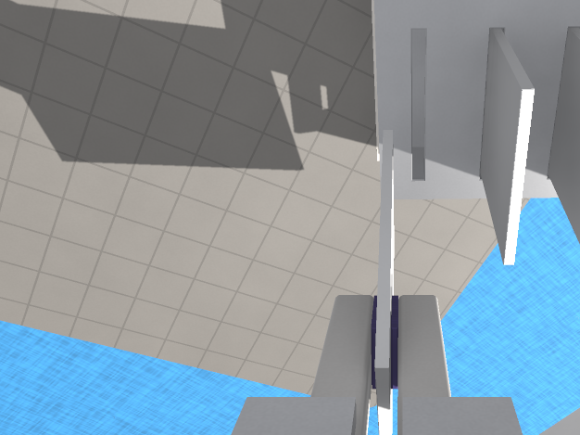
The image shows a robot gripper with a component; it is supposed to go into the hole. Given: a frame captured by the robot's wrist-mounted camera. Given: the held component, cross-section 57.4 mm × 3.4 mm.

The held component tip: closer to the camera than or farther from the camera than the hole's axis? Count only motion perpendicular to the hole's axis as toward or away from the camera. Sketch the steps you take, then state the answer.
Tip at [389, 190], hole at [418, 110]
Gap along the axis ≈ 7.7 mm
Pushed straight in, it lands at [389, 180]
Its miss has a component of 69.2 px farther from the camera
Scale that way ≈ 2.38 px/mm
Offset = 69.2 / 2.38 = 29.1 mm
Answer: farther

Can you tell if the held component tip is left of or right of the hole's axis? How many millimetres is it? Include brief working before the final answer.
Tip at [389, 190], hole at [418, 110]
Gap along the axis ≈ 7.7 mm
Pushed straight in, it lands at [389, 180]
Its miss has a component of 30.5 px left
Scale that way ≈ 2.64 px/mm
Offset = 30.5 / 2.64 = 11.6 mm
Answer: left, 11.6 mm

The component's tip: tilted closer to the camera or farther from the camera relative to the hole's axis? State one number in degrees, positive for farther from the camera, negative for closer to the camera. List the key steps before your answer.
Tip at [389, 190]
50 mm back along its center line: [386, 296]
If it were straight, that would be at [387, 273]
The difference has a component of 26.2 px farther from the camera
At about 2.47 px/mm, that's 26.2 / 2.47 = 10.6 mm
Its back end leans asin(10.6 / 50) = 12° that way, so its tip points closer to the camera
Answer: -12

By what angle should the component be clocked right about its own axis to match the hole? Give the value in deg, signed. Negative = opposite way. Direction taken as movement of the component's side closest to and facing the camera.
-1

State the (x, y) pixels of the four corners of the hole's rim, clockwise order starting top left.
[412, 29], [425, 29], [424, 180], [412, 180]

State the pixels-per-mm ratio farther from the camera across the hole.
2.6

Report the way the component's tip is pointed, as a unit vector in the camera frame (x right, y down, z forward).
[0.00, -0.70, 0.72]

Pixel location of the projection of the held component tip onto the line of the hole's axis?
[419, 118]

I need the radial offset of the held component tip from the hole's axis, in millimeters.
31.3 mm
